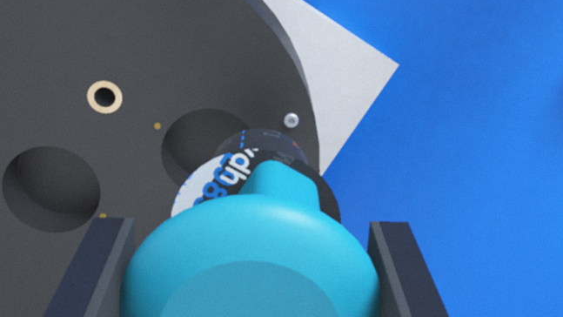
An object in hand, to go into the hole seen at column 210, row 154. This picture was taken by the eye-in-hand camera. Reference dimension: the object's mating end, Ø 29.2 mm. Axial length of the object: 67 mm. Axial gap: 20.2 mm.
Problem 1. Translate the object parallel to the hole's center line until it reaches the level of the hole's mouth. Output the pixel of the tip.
(260, 144)
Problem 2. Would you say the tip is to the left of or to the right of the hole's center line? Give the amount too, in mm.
16 mm right
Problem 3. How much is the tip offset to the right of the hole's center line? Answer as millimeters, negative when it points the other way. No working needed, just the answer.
+16
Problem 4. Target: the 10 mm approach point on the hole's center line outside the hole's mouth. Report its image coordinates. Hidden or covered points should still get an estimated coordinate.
(207, 167)
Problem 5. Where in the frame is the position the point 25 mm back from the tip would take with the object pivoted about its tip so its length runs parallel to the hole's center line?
(258, 217)
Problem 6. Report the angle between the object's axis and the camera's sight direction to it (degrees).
27.2
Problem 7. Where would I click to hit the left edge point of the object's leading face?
(212, 167)
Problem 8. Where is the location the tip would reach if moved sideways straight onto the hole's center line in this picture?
(203, 183)
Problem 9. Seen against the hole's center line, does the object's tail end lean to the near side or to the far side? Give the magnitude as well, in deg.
0.4° to the far side
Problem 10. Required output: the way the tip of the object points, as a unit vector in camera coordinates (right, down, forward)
[-0.03, -0.29, 0.96]
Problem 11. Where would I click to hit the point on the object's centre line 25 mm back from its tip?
(256, 218)
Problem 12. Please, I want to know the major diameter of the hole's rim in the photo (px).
98
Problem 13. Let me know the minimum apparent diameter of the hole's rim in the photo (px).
88
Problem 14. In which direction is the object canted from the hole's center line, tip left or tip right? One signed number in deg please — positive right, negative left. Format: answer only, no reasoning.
+0.9
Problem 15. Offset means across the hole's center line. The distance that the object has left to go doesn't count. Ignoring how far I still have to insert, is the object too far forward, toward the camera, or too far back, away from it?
It's too far forward.
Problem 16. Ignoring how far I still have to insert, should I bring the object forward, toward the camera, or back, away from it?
I should bring it back.
